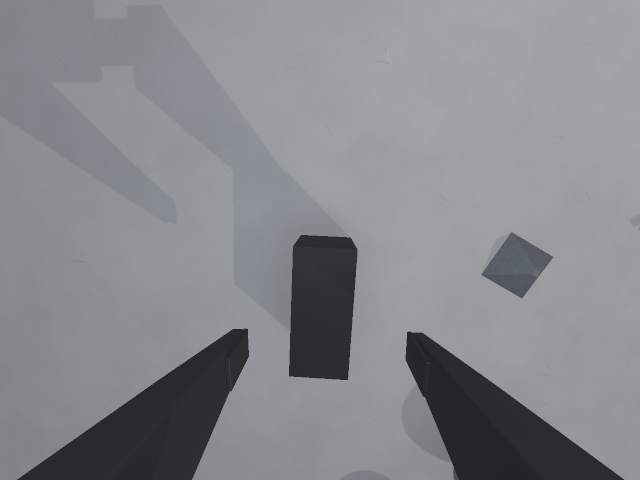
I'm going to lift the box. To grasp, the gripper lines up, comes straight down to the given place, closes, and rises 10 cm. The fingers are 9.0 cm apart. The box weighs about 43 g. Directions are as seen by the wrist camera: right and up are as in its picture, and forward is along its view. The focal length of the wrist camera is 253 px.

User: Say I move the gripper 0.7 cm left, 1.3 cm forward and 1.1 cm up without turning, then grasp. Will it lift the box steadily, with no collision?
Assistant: No.

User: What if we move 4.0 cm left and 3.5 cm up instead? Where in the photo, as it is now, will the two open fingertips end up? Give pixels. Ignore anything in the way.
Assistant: [180, 282] and [336, 284]

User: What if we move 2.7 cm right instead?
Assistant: [296, 342] and [454, 345]
